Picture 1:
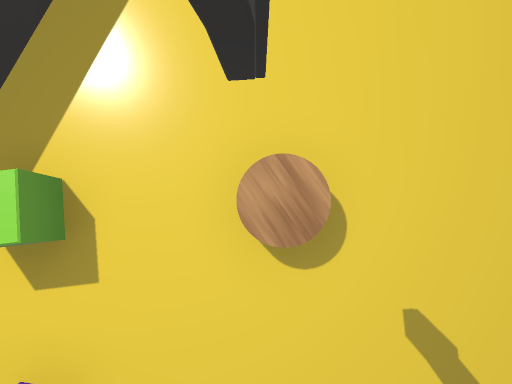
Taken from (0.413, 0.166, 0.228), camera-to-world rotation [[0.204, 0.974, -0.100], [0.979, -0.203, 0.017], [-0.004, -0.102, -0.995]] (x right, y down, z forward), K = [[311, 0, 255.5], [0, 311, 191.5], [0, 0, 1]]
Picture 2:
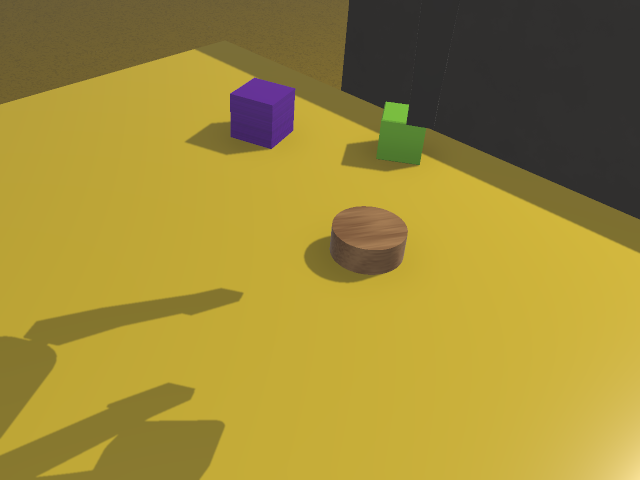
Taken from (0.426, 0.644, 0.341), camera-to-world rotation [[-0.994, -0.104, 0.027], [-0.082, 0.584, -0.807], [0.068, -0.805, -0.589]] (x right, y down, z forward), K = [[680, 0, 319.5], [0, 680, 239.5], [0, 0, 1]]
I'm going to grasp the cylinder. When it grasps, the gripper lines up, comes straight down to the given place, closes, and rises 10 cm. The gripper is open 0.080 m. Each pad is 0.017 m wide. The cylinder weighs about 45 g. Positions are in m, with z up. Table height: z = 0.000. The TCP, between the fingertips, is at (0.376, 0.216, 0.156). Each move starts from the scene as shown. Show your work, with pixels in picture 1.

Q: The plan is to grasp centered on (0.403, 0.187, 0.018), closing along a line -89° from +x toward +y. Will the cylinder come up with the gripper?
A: Open fingertips: (225, 216) and (340, 190)
Their height above the table: 0.018 m
Way in: clear.
The fingers overlap it by 0.007 m from their tips.
Width at the pads: 0.061 m
Once gripped, the pads press on it head-on.
Weight: about 45 g
Center of mass: (282, 201), 0.002 m horizontally from the middle of where it's gripped
The pads can hold that.
Answer: Yes

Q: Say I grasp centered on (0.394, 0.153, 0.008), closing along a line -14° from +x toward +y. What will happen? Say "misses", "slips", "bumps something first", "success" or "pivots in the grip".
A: Open fingertips: (231, 259) and (235, 147)
Their height above the table: 0.008 m
Way in: clear.
The fingers overlap it by 0.017 m from their tips.
They meet a corner or a slope.
That's too steep for friction to hold.
Answer: slips
